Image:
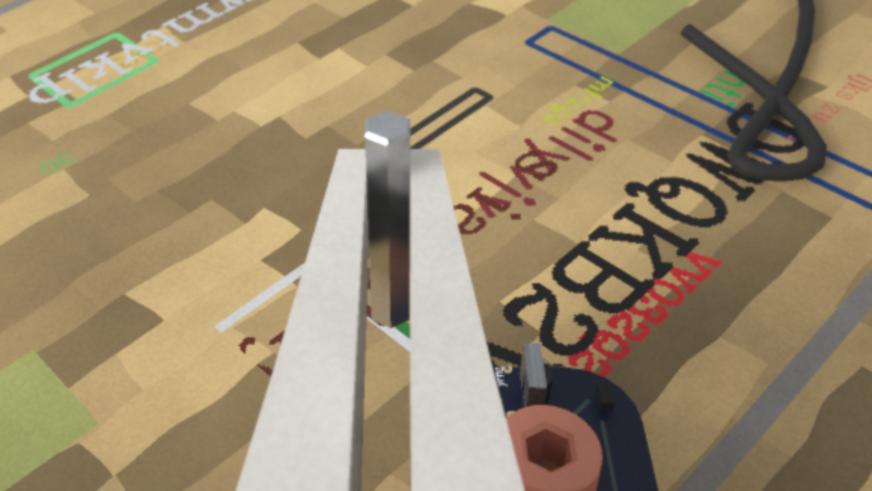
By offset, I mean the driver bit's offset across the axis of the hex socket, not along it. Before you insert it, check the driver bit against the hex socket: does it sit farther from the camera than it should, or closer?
Farther

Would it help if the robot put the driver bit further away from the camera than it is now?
No

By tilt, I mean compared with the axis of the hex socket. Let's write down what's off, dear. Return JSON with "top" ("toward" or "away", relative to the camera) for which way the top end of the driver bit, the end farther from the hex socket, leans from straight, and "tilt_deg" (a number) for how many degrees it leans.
{"top": "toward", "tilt_deg": 3}

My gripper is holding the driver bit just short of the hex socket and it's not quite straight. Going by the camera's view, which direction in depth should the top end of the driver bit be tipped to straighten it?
Away from the camera

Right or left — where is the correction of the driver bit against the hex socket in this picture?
Right

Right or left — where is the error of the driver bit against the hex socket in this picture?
Left

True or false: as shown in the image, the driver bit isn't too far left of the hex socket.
False
